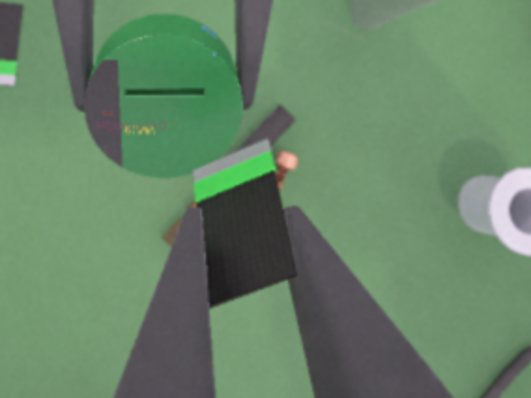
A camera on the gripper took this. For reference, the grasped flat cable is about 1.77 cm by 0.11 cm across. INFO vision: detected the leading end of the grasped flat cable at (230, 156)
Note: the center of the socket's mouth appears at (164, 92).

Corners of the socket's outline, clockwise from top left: (124, 90), (204, 89), (204, 95), (125, 96)
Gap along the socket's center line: 12.4 mm
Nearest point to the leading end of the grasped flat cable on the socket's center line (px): (163, 116)
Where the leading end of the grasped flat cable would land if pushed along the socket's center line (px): (226, 130)

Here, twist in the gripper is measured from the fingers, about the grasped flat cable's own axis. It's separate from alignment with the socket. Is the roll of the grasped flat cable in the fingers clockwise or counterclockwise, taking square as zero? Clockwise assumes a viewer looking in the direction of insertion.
Counterclockwise

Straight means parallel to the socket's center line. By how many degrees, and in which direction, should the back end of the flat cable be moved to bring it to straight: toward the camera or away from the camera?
8.4°, toward the camera

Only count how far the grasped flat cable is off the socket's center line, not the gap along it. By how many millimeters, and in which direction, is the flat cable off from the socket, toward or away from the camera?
10.7 mm away from the camera

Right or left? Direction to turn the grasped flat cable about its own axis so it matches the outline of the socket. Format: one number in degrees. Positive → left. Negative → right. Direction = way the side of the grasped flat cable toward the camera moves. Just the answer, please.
-27.7
